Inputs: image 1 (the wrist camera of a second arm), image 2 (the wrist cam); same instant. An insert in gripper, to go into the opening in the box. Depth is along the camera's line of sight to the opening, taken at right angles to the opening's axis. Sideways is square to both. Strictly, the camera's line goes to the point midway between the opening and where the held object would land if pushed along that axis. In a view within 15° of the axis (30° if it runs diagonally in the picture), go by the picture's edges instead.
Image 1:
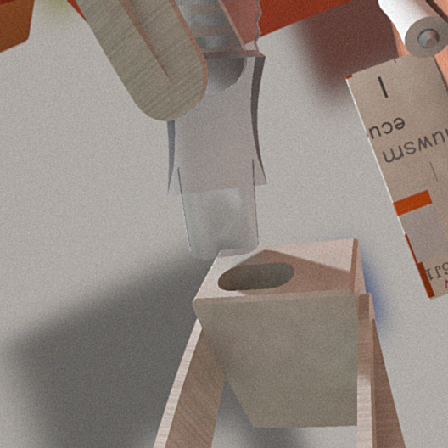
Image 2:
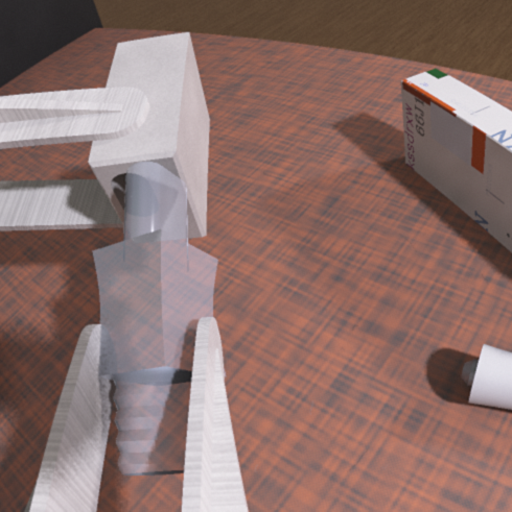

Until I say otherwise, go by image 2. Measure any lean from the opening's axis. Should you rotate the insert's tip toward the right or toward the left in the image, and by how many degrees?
Toward the right, 4°

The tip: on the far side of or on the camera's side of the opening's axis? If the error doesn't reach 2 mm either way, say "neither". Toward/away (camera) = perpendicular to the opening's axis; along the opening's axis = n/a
camera's side

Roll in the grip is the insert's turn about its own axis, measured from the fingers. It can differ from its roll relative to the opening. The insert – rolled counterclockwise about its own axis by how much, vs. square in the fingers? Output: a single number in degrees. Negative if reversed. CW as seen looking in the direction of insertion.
+22

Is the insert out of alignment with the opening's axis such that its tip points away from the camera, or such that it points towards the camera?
towards

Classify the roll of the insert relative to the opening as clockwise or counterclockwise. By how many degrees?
22° counterclockwise

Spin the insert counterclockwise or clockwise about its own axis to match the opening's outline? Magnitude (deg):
22° clockwise

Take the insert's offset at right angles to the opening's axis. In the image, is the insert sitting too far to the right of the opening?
Yes
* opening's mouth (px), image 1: x=255, y=276
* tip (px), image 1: x=224, y=247
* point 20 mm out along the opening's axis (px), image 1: x=237, y=216
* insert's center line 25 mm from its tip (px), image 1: x=216, y=174
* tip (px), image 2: x=157, y=178
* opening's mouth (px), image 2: x=135, y=196
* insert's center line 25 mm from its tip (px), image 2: x=156, y=255
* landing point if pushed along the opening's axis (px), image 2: x=158, y=168
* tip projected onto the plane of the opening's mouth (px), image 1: x=228, y=258
